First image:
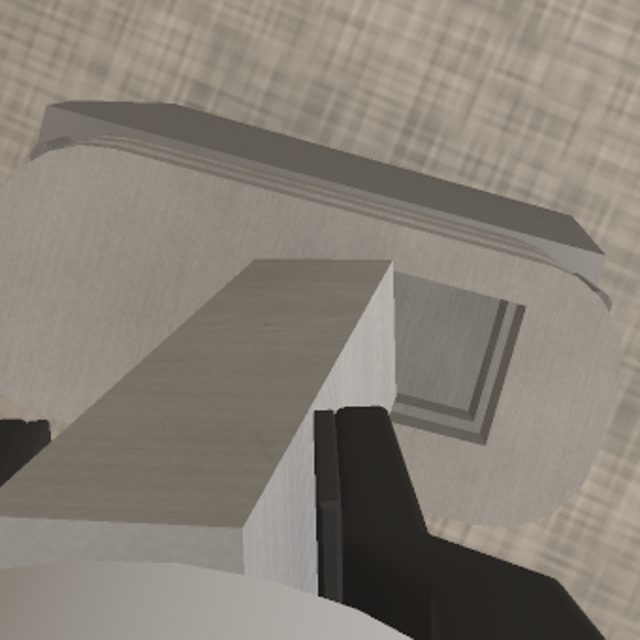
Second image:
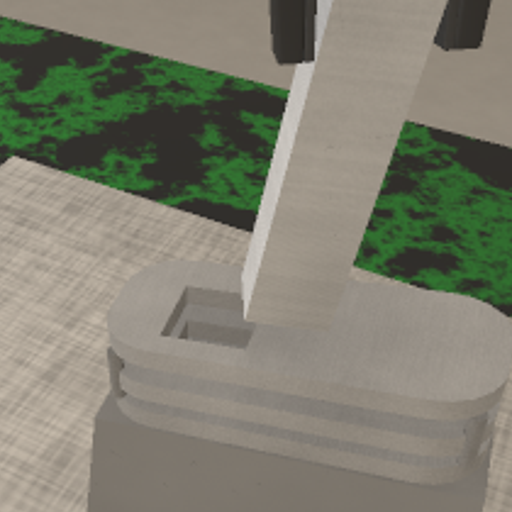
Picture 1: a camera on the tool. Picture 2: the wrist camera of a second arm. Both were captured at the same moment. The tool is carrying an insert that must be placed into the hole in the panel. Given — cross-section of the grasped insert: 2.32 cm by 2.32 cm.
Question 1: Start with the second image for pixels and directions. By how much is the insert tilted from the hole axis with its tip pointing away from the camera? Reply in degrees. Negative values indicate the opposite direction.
-2.9
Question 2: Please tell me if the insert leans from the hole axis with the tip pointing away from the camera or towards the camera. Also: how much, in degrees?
Towards, 2.9 degrees
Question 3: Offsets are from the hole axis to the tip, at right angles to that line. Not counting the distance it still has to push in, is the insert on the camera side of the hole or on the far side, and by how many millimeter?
On the camera side, 7.7 mm.
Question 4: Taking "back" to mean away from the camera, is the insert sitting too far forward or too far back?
too far forward
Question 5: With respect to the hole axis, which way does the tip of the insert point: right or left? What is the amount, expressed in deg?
Left, 11.5 degrees
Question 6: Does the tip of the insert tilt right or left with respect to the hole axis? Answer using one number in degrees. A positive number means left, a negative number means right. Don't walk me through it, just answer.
11.5
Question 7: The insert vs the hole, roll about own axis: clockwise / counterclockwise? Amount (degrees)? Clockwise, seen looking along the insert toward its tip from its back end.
Counterclockwise, 16.8 degrees
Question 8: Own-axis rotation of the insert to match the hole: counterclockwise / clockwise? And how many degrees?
Clockwise, 16.8 degrees
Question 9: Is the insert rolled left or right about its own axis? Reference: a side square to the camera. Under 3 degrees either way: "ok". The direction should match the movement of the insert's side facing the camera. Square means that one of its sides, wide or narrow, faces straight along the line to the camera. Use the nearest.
Right
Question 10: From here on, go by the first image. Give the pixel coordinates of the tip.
(325, 327)
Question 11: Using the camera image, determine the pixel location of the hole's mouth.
(434, 357)
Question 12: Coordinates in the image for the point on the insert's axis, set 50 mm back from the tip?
(254, 435)
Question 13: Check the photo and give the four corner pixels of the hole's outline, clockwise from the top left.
(383, 267), (526, 305), (485, 446), (343, 409)
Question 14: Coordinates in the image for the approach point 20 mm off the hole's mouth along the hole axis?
(449, 389)
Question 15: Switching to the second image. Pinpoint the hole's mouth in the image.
(214, 316)
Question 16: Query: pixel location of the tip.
(283, 303)
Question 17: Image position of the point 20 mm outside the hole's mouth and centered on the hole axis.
(214, 261)
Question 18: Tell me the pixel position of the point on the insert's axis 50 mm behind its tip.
(333, 139)
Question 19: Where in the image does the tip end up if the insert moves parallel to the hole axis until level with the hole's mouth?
(281, 332)
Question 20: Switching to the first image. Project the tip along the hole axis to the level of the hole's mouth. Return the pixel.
(323, 313)
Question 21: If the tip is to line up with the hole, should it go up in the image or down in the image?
Down
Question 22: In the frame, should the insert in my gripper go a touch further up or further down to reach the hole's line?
down
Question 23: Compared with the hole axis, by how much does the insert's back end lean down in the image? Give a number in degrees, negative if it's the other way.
2.6
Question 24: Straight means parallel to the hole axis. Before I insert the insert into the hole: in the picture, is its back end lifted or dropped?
Dropped
